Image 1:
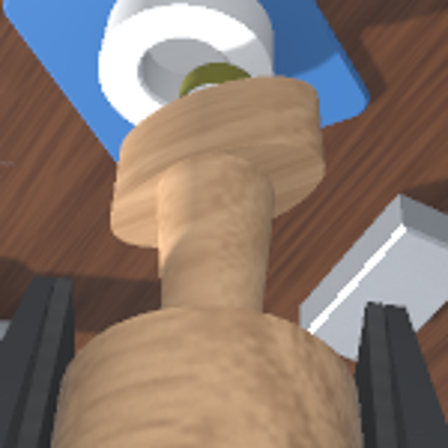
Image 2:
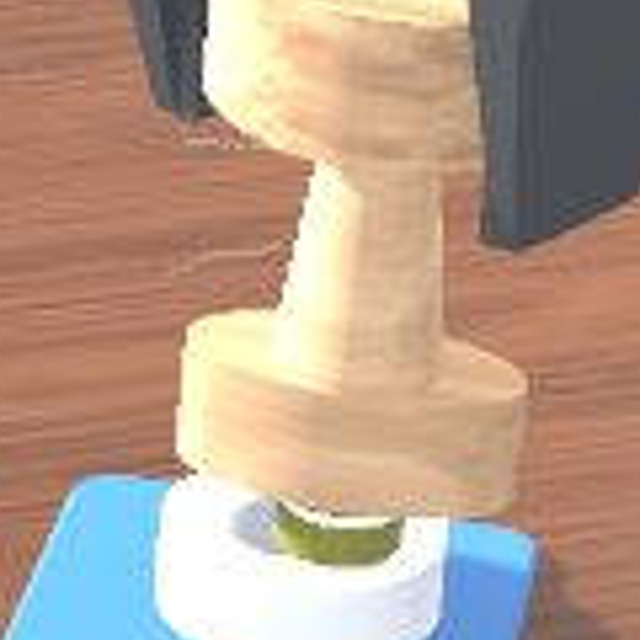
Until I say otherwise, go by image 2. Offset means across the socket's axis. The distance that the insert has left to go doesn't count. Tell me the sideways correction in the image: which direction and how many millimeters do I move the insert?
Left, 3.2 mm
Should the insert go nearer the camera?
No
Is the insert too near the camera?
Yes
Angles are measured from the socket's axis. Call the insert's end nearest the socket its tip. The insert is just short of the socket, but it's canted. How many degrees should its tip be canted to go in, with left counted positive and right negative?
-1.8°
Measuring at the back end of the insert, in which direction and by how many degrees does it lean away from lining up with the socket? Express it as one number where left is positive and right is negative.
-1.8°
